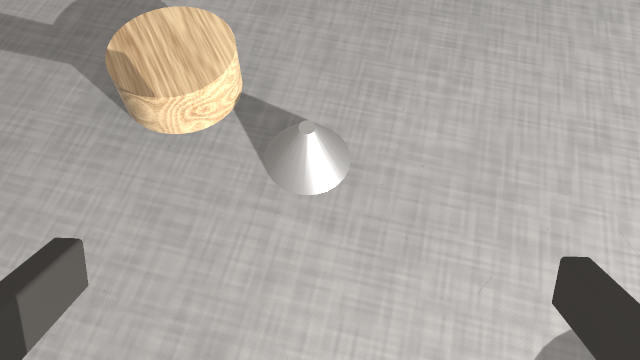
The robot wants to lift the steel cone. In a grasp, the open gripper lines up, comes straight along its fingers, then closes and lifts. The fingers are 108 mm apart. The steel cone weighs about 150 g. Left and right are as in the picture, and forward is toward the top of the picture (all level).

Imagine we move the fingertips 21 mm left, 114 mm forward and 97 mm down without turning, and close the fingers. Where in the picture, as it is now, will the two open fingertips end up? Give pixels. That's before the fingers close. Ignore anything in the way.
(173, 128) and (380, 135)

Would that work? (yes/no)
no

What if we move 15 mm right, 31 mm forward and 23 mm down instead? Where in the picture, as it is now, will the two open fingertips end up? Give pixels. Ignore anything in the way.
(191, 195) and (545, 207)

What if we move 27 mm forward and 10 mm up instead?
(100, 139) and (542, 155)

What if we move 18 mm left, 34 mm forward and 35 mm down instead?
(99, 204) and (428, 216)

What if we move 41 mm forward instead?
(125, 120) and (515, 134)

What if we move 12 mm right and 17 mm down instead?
(160, 285) and (571, 301)

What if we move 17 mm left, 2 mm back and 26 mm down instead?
(60, 302) and (452, 317)
